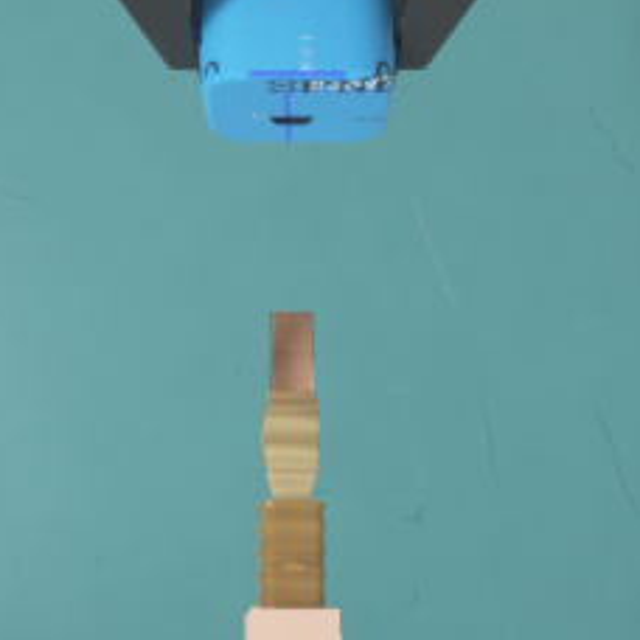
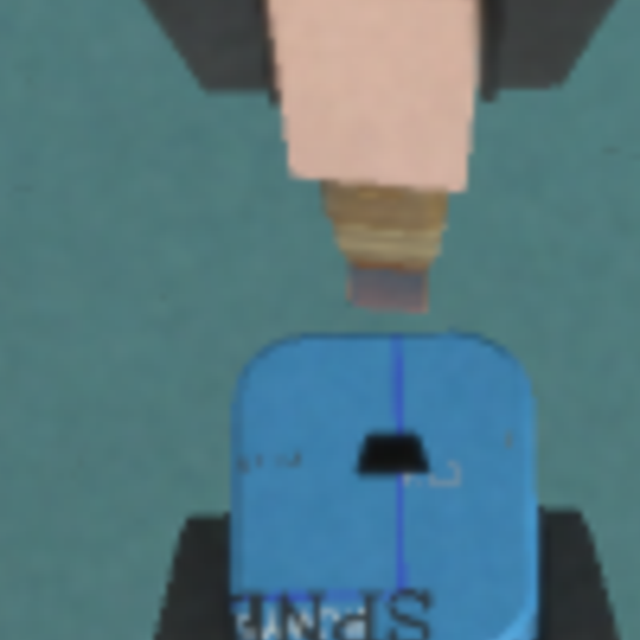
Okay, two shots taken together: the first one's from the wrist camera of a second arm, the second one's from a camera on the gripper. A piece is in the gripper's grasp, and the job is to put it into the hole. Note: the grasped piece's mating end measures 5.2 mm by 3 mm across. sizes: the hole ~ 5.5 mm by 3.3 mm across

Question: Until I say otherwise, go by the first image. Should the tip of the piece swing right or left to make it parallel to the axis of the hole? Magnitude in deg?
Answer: 0°
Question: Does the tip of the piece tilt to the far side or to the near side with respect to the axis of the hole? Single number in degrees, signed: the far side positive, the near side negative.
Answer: +7
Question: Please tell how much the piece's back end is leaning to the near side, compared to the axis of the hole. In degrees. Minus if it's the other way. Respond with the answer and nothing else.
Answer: +7
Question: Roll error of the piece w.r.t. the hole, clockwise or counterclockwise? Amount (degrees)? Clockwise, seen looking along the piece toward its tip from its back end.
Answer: clockwise, 6°
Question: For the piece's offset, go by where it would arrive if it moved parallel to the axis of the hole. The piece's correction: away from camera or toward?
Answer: Toward the camera.
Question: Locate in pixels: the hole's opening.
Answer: (291, 120)
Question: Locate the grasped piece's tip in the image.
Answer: (291, 315)
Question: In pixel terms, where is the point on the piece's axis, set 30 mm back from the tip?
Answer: (291, 566)
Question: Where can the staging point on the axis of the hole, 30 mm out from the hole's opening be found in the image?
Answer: (291, 365)
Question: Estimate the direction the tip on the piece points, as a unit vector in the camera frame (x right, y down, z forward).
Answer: [0.00, -0.95, 0.31]
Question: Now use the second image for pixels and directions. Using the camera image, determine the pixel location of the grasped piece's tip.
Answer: (390, 289)
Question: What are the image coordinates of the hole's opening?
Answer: (392, 453)
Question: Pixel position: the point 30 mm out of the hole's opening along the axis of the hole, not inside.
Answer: (389, 291)
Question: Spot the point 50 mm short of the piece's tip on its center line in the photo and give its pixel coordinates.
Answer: (381, 22)
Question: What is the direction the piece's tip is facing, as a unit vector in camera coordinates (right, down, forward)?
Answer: [0.02, 0.19, 0.98]
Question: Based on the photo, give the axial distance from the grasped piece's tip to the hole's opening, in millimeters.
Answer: 23.4 mm
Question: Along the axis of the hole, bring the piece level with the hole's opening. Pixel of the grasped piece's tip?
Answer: (393, 415)
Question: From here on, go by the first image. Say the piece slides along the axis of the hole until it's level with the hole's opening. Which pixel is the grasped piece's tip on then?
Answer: (291, 127)
